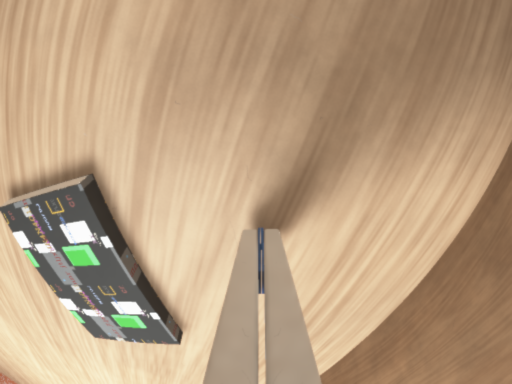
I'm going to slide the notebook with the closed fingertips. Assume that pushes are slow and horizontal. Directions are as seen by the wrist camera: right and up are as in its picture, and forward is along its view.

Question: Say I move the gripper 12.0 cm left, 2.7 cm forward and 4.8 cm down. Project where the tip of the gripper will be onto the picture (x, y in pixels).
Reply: [83, 293]

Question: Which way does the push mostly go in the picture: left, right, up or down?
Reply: left

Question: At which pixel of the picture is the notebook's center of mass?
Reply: [89, 280]

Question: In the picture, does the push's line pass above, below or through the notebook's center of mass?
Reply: Below it

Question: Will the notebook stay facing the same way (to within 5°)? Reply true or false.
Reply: false

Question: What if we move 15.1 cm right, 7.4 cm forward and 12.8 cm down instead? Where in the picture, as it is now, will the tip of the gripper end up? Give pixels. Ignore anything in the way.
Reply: [415, 347]

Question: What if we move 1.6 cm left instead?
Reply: [224, 239]

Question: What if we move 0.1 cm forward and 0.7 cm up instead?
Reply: [260, 224]

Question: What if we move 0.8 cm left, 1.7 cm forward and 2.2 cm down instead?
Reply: [244, 274]
